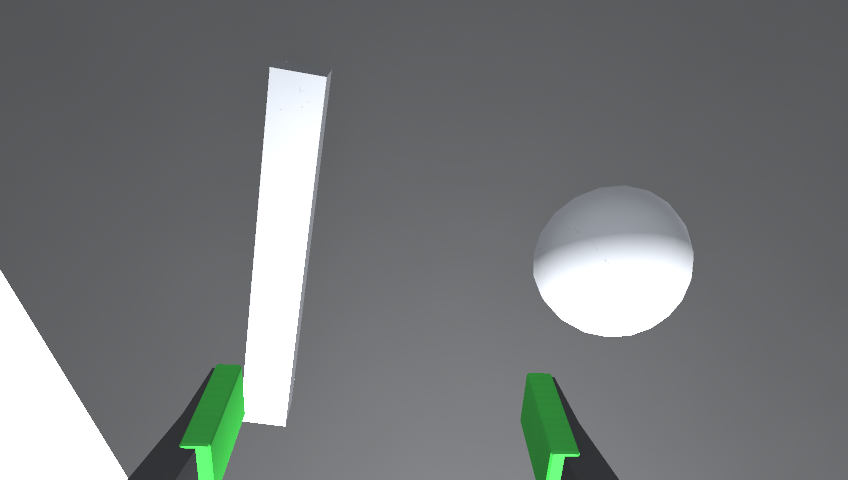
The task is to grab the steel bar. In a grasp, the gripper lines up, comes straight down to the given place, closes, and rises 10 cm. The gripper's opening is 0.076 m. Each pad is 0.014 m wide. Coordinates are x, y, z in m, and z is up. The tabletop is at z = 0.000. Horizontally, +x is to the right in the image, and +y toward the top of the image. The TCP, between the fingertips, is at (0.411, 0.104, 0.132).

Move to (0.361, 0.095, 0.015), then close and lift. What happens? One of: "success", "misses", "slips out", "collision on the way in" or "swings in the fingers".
success

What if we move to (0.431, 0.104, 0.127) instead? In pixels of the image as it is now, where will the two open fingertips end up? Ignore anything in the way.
(319, 378) and (589, 385)

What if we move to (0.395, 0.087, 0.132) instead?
(190, 439) and (462, 445)
